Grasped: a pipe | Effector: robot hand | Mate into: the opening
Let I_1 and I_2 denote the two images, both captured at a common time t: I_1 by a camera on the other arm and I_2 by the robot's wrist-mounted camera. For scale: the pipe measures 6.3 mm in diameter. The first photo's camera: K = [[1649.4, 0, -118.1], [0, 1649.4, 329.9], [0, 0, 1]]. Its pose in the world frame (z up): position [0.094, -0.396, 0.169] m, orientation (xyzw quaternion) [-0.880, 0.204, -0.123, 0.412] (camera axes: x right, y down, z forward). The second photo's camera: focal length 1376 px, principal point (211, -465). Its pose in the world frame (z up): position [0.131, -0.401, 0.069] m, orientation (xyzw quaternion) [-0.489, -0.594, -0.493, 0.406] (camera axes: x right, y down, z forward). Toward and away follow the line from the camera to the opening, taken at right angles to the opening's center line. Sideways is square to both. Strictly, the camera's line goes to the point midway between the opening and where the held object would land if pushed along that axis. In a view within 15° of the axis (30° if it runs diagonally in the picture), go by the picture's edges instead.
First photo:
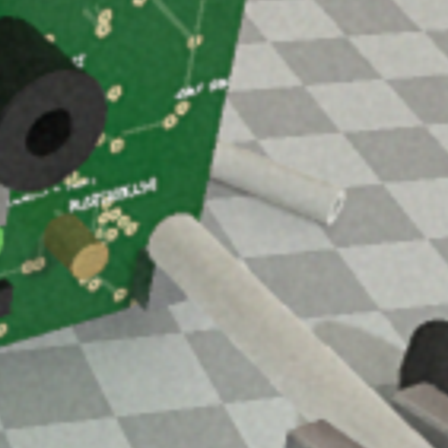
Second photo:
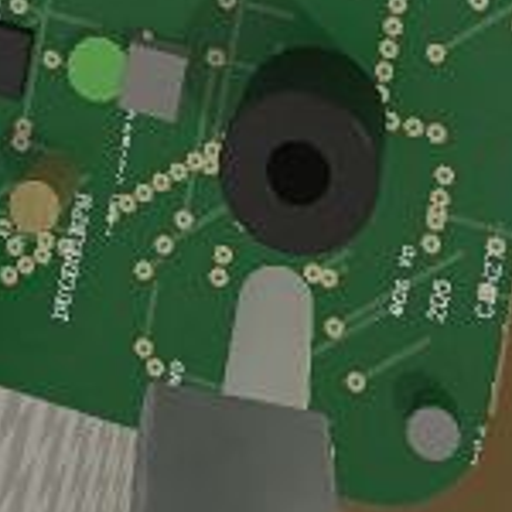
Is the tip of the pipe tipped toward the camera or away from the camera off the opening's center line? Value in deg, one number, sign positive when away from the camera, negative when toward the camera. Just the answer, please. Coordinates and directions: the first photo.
+7
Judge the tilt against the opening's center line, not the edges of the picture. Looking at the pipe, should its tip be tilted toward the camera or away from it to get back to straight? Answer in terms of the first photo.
toward
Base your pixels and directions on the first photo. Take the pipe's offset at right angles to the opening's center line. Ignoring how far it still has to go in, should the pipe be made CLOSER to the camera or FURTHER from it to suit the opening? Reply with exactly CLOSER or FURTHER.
FURTHER
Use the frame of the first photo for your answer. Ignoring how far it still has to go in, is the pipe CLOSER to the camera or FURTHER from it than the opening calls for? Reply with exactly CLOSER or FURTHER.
CLOSER
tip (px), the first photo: (173, 239)
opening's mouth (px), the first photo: (50, 134)
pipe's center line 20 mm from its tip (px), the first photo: (275, 340)
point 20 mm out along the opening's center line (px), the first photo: (145, 224)
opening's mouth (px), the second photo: (297, 174)
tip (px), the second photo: (275, 304)
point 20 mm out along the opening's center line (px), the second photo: (269, 270)
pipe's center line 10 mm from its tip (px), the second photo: (269, 361)
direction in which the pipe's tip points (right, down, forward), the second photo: [0.10, 0.12, 0.99]
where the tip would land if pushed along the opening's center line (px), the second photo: (309, 179)
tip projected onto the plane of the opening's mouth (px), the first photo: (52, 125)
